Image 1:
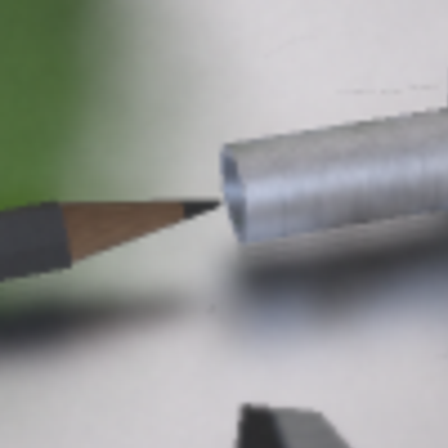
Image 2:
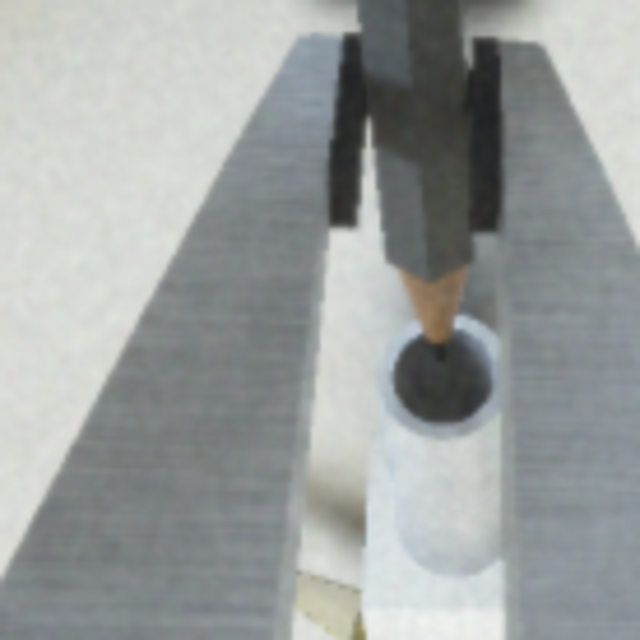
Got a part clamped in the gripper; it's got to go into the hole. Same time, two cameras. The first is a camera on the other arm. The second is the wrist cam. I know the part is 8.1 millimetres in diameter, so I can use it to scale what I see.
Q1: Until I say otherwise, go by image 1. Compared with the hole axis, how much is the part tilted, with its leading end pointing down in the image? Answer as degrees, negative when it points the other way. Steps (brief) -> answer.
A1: Leading end at [221, 202]
20 mm back along its center line: [44, 237]
If it were straight, that would be at [43, 232]
The difference has a component of 5.0 px down in the image
At about 9.13 px/mm, that's 5.0 / 9.13 = 0.5 mm
Its back end leans asin(0.5 / 20) = 1° that way, so its leading end points up in the image
Final answer: -1

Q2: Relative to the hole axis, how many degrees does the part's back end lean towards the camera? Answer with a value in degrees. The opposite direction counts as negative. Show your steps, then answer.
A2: If it were straight, the part would be seen about 78° from end-on
It's seen about 80° from end-on
Its back end leans 80 - 78 = 2° farther from the camera, so its leading end points closer to the camera
Final answer: -2

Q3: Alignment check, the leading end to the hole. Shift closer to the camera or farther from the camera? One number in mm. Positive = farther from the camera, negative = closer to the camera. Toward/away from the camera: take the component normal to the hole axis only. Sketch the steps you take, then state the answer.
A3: Image 1: leading end at [221, 202], hole at [233, 193]
Image 2: leading end at [440, 357], hole at [444, 375]
Let g be the gap along the axis, d the offset away from image 1's camera, and s the offset downward in image 1
s ≈ 0.7 mm
In image 1 it looks 1.5 mm out along the axis: 0.98 g + 0.21 d = 1.5
In image 2 it looks -0.2 mm across the axis (right is positive): 0.8 d - 0.6 s = -0.2
Solving: g = 1.5 mm, d = 0.3 mm
Final answer: -0.3
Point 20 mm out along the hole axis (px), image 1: [56, 223]
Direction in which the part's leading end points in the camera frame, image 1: [0.98, -0.19, 0.02]
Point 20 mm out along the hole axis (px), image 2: [433, 249]
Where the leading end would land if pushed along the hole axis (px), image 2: [441, 366]
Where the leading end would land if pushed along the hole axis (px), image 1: [234, 200]
